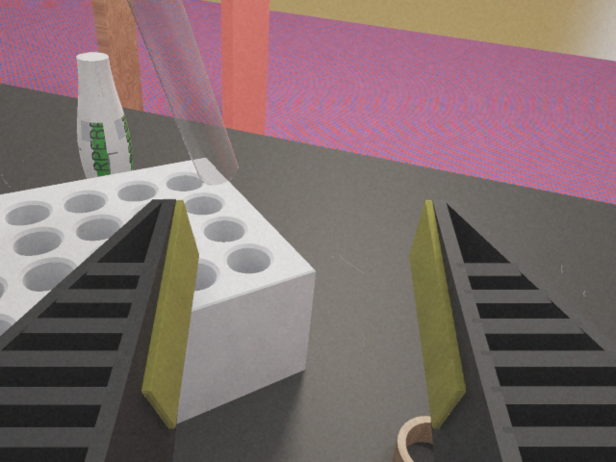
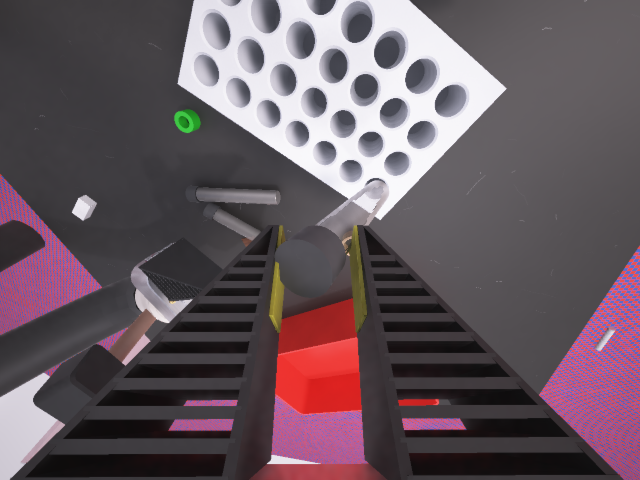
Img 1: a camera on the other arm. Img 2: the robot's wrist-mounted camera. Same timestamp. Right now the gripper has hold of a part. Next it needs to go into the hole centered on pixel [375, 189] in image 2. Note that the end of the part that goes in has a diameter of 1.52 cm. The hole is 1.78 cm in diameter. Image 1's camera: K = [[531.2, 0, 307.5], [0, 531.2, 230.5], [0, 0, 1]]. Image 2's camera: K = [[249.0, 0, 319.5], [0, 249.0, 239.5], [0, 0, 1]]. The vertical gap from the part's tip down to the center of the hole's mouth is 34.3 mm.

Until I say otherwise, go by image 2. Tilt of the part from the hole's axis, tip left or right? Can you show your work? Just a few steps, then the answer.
Tip at (377, 192)
50 mm back along its center line: (355, 215)
If it were straight, that would be at (378, 237)
The difference has a component of 22.4 px left
At about 2.19 px/mm, that's 22.4 / 2.19 = 10.2 mm
Its tail end leans asin(10.2 / 50) = 12° that way, so its tip points right
So: right

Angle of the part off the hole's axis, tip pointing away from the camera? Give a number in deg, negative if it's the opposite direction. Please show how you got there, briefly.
Tip at (377, 192)
50 mm back along its center line: (355, 215)
If it were straight, that would be at (378, 237)
The difference has a component of 20.2 px towards the camera
At about 1.83 px/mm, that's 20.2 / 1.83 = 11.0 mm
Its tail end leans asin(11.0 / 50) = 13° that way, so its tip points away from the camera
So: 13

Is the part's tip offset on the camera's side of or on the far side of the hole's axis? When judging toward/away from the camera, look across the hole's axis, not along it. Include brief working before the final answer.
Image 2: tip at (377, 192), hole at (375, 189)
Image 1: tip at (219, 174), hole at (248, 258)
Let g be the gap along the axis, d the offset away from image 2's camera, and s the offset to the right in image 2
s ≈ 1.3 mm
In image 2 it looks 1.9 mm out along the axis: 0.4 g + 0.92 d - 0.01 s = 1.9
In image 1 it looks 31.3 mm out along the axis: 0.8 g - 0.23 d + 0.55 s = 31.3
Solving: g = 34.5 mm, d = -12.9 mm
So: camera's side

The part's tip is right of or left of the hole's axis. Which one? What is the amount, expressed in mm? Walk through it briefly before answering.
Tip at (377, 192), hole at (375, 189)
Gap along the axis ≈ 34.3 mm
Pushed straight in, it lands at (376, 173)
Its miss has a component of 1.8 px right
Scale that way ≈ 1.36 px/mm
Offset = 1.8 / 1.36 = 1.3 mm
So: right, 1.3 mm
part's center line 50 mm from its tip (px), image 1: (171, 46)
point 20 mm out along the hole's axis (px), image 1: (249, 216)
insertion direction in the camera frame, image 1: [-0.08, 0.83, 0.55]
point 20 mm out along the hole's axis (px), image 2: (375, 201)
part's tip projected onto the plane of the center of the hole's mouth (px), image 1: (220, 248)
